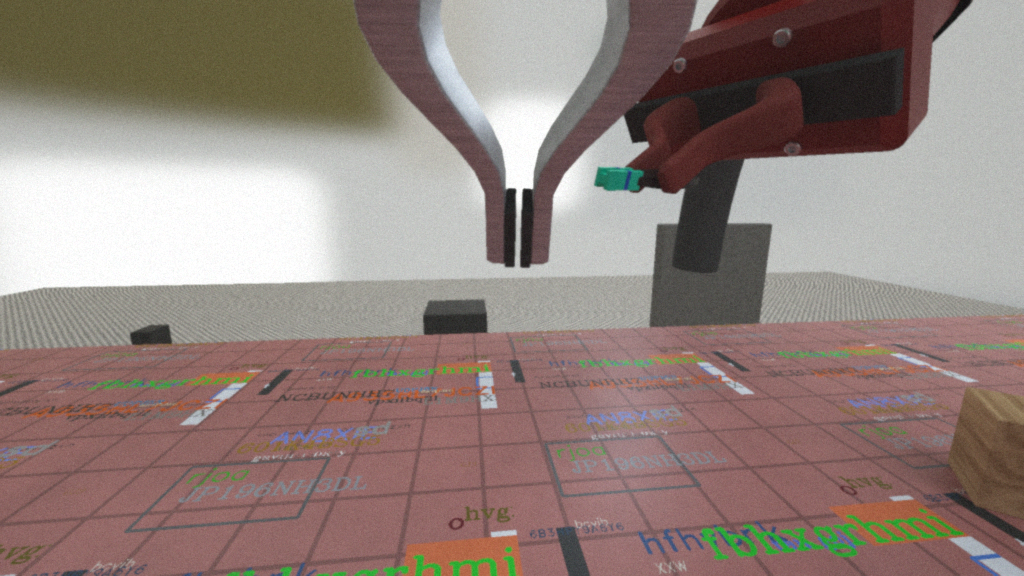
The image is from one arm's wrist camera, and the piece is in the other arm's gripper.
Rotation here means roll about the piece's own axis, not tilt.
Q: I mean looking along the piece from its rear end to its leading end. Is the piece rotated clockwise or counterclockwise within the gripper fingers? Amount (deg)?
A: counterclockwise, 14 deg
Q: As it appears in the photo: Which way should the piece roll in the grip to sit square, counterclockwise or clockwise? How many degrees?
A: counterclockwise, 14 deg
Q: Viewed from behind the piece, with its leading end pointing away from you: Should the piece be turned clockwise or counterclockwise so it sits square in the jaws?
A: clockwise
